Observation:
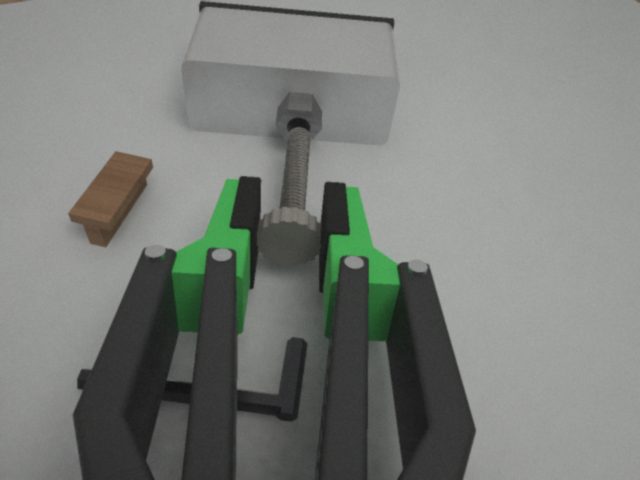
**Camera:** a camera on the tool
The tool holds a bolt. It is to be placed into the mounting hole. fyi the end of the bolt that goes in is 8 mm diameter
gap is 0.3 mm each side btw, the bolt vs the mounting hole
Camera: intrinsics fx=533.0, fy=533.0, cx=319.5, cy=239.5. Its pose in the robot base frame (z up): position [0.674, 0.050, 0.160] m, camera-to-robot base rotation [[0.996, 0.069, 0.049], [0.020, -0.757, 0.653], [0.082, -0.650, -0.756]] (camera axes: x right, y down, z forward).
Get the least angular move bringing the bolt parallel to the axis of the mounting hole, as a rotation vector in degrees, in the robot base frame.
[2, 0, 1]
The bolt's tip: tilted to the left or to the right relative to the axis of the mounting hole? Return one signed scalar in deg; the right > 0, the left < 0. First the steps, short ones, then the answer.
Tip at [299, 136]
50 mm back along its center line: [289, 239]
If it were straight, that would be at [291, 244]
The difference has a component of 2.7 px to the left
At about 3.46 px/mm, that's 2.7 / 3.46 = 0.8 mm
Its rear end leans asin(0.8 / 50) = 1° that way, so its tip points to the right
Final answer: 1
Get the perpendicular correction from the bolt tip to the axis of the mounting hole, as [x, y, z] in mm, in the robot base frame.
[-0.6, 0.0, -1.3]
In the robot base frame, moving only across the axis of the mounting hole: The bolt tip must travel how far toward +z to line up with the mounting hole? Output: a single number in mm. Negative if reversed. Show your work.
Move to the right ≈ -0.5 mm, along [1.00, 0.00, -0.01]
Move further from the camera ≈ 1.3 mm, along [-0.01, 0.00, -1.00]
z: -0.5 × -0.01 + 1.3 × -1.0 = -1.3 mm
Final answer: -1.3
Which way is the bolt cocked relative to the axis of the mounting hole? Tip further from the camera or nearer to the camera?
further
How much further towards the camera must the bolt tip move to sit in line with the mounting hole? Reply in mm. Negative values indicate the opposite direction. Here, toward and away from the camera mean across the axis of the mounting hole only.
-1.3
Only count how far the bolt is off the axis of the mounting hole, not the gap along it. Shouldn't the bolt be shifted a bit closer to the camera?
No
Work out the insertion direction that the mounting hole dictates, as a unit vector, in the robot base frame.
[0.00, 1.00, 0.00]
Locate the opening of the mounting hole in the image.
[298, 127]
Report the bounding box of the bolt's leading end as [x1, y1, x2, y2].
[288, 127, 310, 145]
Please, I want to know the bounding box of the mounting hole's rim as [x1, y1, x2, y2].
[286, 117, 310, 136]
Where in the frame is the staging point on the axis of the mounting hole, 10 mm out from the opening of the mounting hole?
[297, 144]
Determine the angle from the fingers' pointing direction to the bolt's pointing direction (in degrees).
9
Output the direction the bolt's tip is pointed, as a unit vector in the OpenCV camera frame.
[0.03, -0.73, 0.69]
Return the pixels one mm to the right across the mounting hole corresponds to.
2.8
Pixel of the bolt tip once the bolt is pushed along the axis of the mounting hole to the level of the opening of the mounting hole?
[300, 124]
